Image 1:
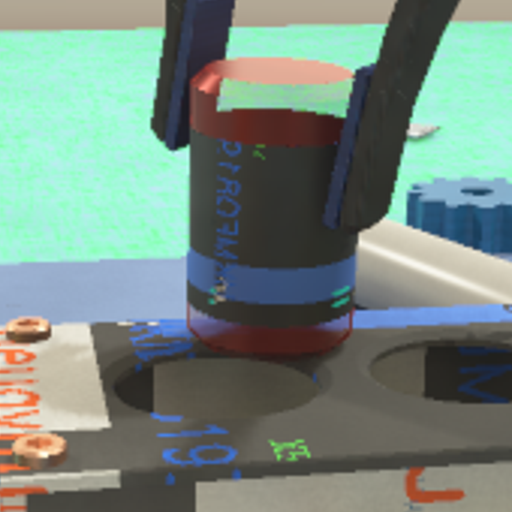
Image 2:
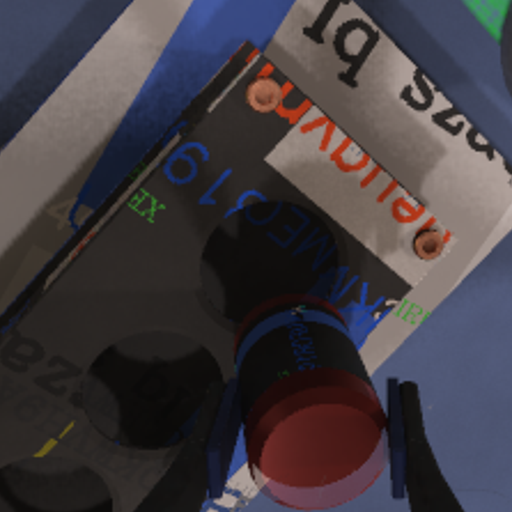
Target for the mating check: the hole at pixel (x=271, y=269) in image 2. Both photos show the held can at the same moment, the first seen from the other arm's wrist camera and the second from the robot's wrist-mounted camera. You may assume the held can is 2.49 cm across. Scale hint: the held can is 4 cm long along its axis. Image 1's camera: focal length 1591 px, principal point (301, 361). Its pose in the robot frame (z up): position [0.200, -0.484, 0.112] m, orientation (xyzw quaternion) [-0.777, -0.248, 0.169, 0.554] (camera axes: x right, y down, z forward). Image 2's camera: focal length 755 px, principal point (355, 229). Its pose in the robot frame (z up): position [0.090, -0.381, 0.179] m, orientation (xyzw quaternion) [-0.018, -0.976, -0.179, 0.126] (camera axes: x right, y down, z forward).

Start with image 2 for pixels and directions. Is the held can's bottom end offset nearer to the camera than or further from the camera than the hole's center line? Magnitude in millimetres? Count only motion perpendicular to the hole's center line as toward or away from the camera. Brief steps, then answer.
Image 2: leading end at (291, 342), hole at (271, 269)
Image 1: leading end at (269, 337), hole at (217, 377)
Let g be the gap along the axis, d the offset away from image 2's camera, and s the offset to the right in image 2
s ≈ -1.6 mm
In image 2 it looks 16.2 mm out along the axis: 0.42 g + 0.91 d + 0.01 s = 16.2
In image 1 it looks 5.9 mm out along the axis: 0.94 g + 0.32 d + 0.12 s = 5.9
Solving: g = 0.5 mm, d = 17.6 mm
Answer: 17.6 mm further
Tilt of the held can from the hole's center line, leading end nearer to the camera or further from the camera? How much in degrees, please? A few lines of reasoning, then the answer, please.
Leading end at (291, 342)
30 mm back along its center line: (313, 422)
If it were straight, that would be at (320, 422)
The difference has a component of 2.4 px nearer to the camera
At about 4.58 px/mm, that's 2.4 / 4.58 = 0.5 mm
Its rear end leans asin(0.5 / 30) = 1° that way, so its leading end points further from the camera
Answer: 1 degree further
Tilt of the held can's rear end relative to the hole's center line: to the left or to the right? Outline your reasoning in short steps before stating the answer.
Leading end at (291, 342)
30 mm back along its center line: (313, 422)
If it were straight, that would be at (320, 422)
The difference has a component of 6.7 px to the left
At about 5.62 px/mm, that's 6.7 / 5.62 = 1.2 mm
Its rear end leans asin(1.2 / 30) = 2° that way, so its leading end points to the right
Answer: Left
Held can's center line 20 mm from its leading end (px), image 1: (274, 208)
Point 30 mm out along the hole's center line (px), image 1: (215, 167)
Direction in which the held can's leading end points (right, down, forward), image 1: [-0.04, 0.93, 0.36]
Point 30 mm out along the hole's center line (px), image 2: (298, 337)
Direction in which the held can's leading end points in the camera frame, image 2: [-0.21, -0.34, 0.92]
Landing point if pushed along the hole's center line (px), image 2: (290, 340)
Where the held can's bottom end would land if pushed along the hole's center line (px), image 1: (269, 341)
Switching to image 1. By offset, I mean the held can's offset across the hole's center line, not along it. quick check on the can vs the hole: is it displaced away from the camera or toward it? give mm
away from the camera, 16.0 mm
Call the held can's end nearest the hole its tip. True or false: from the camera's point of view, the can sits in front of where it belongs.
False
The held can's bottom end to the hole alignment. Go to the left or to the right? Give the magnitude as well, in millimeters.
7.5 mm left
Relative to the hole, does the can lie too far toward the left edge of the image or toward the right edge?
It lies too far toward the right edge.
